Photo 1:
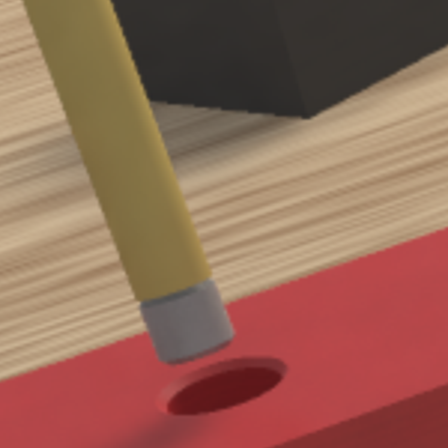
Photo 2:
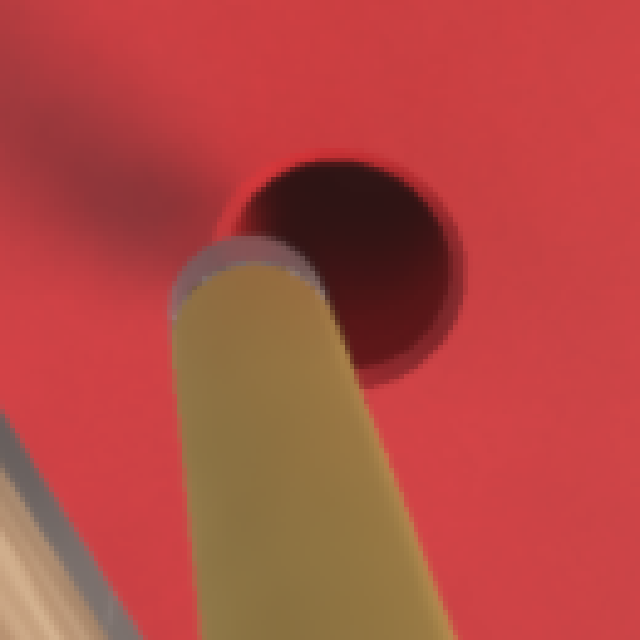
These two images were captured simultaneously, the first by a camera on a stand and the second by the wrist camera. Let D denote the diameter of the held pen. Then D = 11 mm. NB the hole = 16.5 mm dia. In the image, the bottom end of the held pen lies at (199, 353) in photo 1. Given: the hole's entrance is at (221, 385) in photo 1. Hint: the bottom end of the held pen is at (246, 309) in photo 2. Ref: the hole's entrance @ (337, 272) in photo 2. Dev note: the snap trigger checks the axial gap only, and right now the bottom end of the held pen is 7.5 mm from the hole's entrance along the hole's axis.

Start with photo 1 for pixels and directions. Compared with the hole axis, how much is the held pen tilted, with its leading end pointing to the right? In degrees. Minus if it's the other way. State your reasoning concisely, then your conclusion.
Leading end at (199, 353)
30 mm back along its center line: (122, 149)
If it were straight, that would be at (135, 155)
The difference has a component of 11.3 px to the left
At about 7.52 px/mm, that's 11.3 / 7.52 = 1.5 mm
Its tail end leans asin(1.5 / 30) = 3° that way, so its leading end points to the right
Answer: 3

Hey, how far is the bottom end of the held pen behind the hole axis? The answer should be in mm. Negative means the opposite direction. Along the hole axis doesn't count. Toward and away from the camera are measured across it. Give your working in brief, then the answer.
Photo 1: leading end at (199, 353), hole at (221, 385)
Photo 2: leading end at (246, 309), hole at (337, 272)
Let g be the gap along the axis, d the offset away from photo 1's camera, and s the offset to the right in photo 1
s ≈ -1.6 mm
In photo 1 it looks 5.0 mm out along the axis: 0.94 g + 0.35 d = 5.0
In photo 2 it looks -5.5 mm across the axis (right is positive): 0.84 d + 0.54 s = -5.5
Solving: g = 7.4 mm, d = -5.5 mm
Answer: -5.5

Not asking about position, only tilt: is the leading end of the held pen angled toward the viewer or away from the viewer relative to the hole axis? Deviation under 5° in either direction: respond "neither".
Toward

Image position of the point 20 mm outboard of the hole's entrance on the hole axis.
(180, 256)

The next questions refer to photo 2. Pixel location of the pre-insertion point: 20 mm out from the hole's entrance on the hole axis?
(310, 375)

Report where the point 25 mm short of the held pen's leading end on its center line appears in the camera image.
(269, 409)

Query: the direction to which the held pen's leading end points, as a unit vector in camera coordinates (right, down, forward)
[-0.03, -0.26, 0.97]

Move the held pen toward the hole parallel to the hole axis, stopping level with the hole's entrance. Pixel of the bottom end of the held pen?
(258, 273)

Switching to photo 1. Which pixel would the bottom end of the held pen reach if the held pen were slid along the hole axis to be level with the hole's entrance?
(214, 402)

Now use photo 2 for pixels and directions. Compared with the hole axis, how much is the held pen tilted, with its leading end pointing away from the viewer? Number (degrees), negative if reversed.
9

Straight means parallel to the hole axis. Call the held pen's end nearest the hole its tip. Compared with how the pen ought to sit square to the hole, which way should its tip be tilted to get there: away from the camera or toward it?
Toward it
